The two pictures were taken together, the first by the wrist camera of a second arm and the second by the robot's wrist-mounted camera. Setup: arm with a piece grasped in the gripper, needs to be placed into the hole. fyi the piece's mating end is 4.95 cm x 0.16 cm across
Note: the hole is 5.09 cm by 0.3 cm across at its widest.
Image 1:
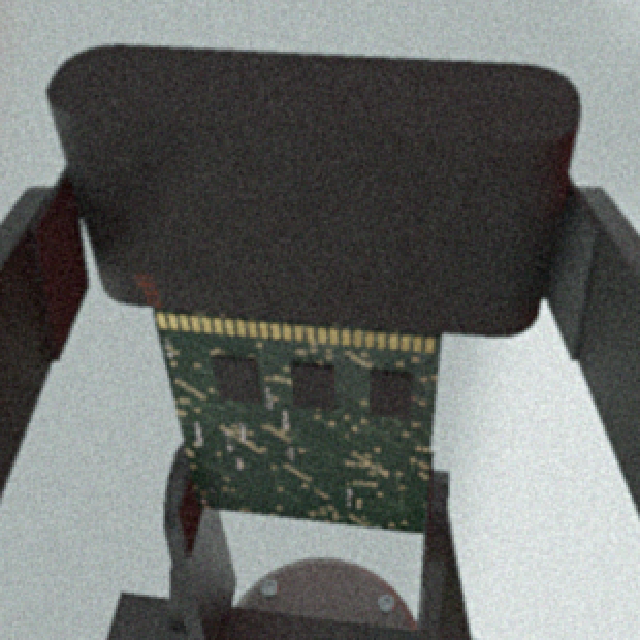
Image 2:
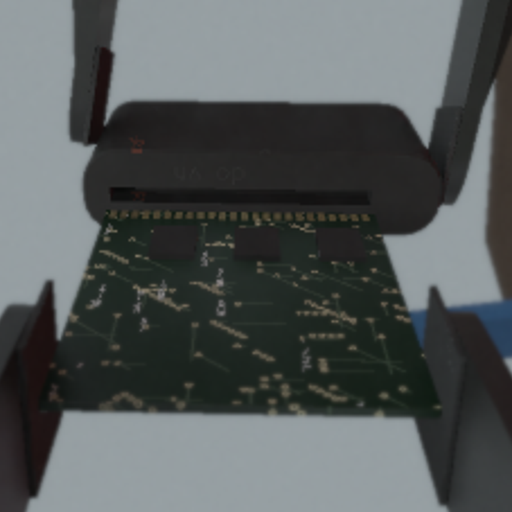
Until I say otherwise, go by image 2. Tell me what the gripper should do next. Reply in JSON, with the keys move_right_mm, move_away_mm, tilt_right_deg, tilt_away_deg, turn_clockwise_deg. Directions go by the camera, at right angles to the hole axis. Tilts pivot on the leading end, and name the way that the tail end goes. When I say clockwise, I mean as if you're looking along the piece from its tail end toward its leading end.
{"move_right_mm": 0.0, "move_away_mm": 0.0, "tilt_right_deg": 0, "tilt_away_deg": 0, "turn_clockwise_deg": 0}
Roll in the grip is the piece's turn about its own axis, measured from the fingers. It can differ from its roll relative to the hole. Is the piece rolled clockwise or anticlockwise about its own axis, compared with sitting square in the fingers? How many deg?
0.0°
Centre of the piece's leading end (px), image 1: [294, 321]
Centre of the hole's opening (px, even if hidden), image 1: [291, 278]
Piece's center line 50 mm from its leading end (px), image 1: [306, 478]
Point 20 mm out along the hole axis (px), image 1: [297, 356]
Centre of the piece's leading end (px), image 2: [240, 215]
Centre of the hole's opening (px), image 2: [240, 196]
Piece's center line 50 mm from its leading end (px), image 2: [239, 345]
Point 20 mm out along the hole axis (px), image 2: [240, 235]
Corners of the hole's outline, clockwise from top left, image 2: [109, 187], [372, 191], [370, 205], [110, 201]
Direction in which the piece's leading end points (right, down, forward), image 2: [0.02, -0.43, 0.90]
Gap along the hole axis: 10 mm
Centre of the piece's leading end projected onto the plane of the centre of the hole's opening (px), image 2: [240, 196]
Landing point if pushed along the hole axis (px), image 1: [291, 278]
